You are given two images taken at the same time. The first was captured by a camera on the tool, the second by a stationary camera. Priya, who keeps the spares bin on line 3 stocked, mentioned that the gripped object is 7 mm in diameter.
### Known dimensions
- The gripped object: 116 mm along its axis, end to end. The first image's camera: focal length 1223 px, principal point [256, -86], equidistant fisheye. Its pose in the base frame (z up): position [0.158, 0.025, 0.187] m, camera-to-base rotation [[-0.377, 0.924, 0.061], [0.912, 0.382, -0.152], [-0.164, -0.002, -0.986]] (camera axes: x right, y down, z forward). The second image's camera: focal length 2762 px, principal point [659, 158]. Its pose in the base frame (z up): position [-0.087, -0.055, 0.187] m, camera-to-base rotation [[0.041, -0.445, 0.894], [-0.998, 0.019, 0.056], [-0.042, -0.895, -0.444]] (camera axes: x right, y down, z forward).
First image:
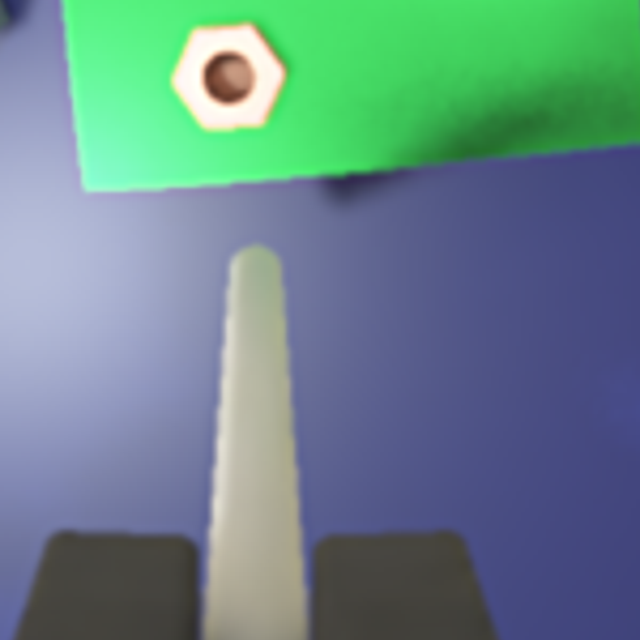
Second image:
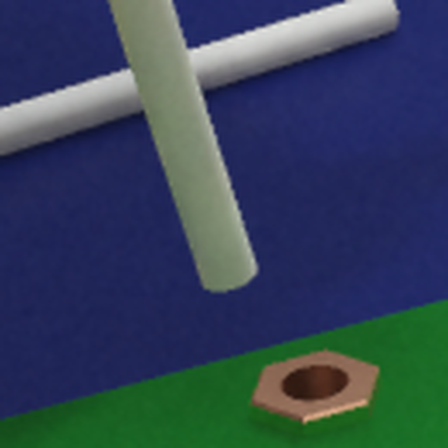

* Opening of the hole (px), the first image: [228, 77]
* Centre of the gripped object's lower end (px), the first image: [256, 269]
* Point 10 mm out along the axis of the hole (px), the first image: [213, 87]
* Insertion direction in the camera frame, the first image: [0.16, 0.00, 0.99]
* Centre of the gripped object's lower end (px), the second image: [229, 275]
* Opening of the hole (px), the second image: [314, 382]
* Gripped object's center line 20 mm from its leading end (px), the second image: [184, 138]
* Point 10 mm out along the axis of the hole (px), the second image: [306, 308]
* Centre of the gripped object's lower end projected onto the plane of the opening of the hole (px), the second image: [231, 288]
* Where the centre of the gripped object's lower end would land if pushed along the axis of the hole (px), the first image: [258, 266]

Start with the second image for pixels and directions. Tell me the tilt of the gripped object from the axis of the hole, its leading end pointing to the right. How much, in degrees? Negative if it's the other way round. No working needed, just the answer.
9

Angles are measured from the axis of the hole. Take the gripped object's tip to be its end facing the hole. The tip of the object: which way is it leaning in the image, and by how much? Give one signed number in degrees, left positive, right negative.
-9°

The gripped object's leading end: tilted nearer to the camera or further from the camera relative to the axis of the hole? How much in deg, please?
1° further

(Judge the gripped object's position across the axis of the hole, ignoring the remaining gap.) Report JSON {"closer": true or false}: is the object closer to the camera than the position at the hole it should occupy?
{"closer": false}

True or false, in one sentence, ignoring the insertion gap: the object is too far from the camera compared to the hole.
True, it is too far from the camera.
